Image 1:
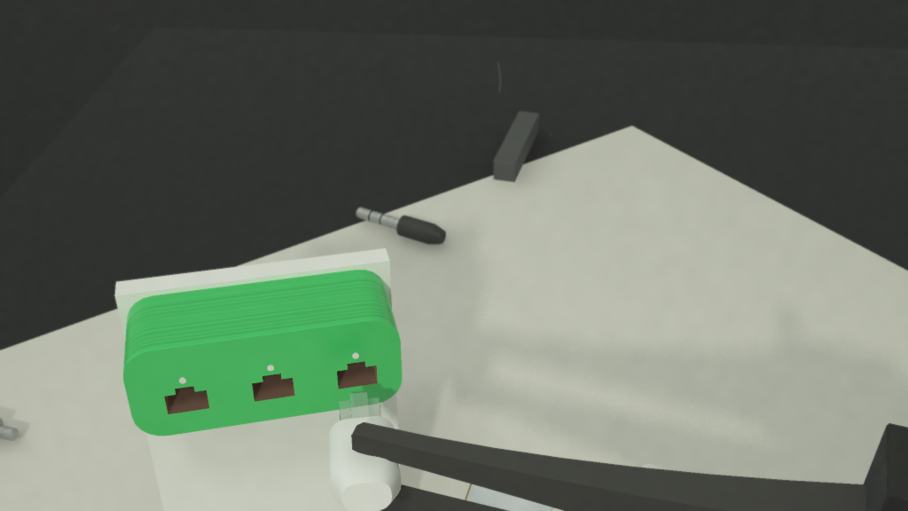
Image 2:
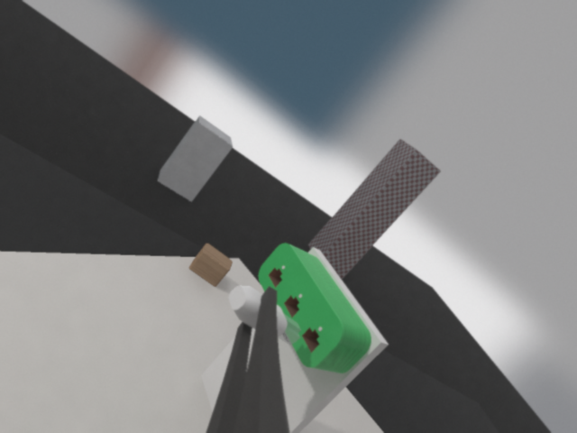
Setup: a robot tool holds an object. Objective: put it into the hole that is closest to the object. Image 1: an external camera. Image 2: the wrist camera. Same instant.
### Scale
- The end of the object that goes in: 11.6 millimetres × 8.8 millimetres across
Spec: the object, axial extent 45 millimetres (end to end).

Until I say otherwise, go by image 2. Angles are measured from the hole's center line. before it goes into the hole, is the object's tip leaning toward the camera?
no

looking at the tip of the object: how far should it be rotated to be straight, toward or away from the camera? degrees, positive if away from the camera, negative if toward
-3°

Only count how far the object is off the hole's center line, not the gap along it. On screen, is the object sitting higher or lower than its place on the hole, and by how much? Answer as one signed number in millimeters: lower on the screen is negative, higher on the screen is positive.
+1 mm

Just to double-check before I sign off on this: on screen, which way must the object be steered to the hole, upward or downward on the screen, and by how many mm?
Downward, 1 mm

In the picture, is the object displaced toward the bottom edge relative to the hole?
No

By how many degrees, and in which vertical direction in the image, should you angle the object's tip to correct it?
12° up

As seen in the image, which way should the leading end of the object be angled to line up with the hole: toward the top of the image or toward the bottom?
top

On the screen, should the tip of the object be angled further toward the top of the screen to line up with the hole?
Yes

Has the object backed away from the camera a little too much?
Yes

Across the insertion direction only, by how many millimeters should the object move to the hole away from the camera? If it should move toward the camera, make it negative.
-1 mm

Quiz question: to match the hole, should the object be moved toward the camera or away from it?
Toward it
